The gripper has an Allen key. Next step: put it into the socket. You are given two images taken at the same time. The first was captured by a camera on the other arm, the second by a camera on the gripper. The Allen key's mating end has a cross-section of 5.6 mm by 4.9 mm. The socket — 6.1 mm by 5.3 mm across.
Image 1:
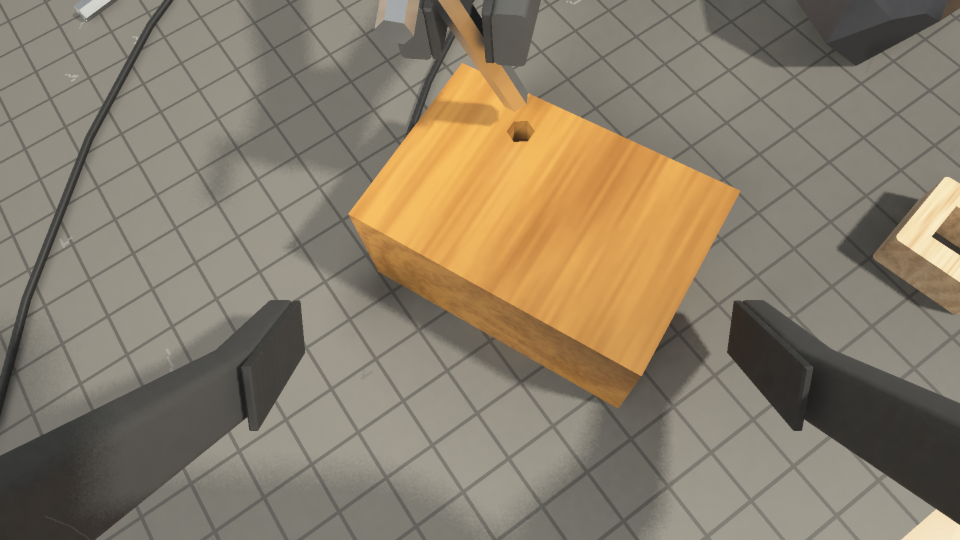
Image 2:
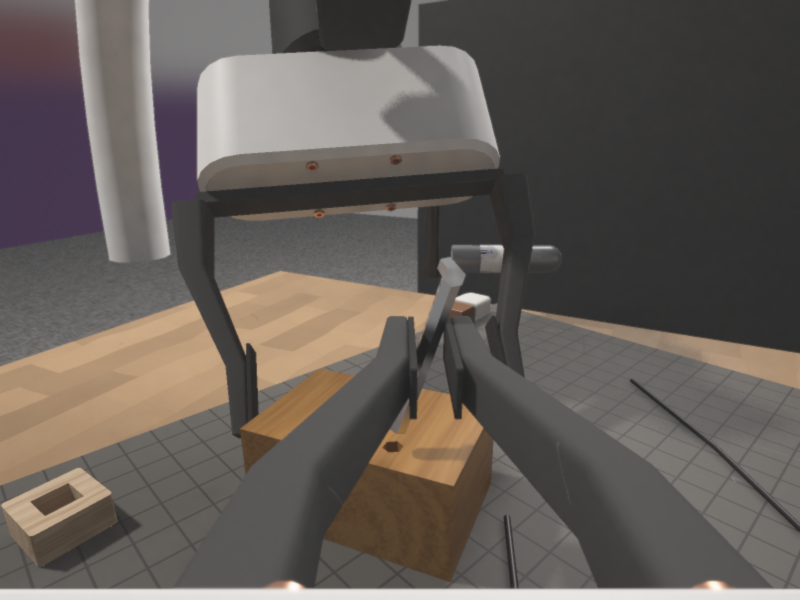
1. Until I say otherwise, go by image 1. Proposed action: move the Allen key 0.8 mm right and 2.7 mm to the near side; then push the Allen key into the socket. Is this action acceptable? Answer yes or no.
No. Tilt the Allen key's rear end 20 degrees right and 4 degrees to the far side, pivoting on its tip. Turn it 23 degrees clockwise, as seen from its rear end. Then make that move, and slide it straight in.
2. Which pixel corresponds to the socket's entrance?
(520, 131)
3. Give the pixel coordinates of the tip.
(516, 100)
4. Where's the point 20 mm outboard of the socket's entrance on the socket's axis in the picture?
(520, 70)
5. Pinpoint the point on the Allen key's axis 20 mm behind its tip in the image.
(479, 43)
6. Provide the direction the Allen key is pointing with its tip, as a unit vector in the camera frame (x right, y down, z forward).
[0.40, 0.28, 0.87]
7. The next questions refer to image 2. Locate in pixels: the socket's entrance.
(392, 446)
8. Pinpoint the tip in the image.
(396, 429)
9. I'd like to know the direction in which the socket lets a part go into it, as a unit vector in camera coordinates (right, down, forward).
[0.01, 0.95, 0.31]
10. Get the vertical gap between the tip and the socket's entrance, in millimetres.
7.2 mm
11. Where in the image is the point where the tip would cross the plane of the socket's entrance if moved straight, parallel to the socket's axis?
(396, 452)
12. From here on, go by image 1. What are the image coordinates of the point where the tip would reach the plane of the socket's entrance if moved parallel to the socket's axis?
(517, 121)
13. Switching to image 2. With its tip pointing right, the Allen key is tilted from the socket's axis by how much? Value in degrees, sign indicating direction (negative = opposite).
-19
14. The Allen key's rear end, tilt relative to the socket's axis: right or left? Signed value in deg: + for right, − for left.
19
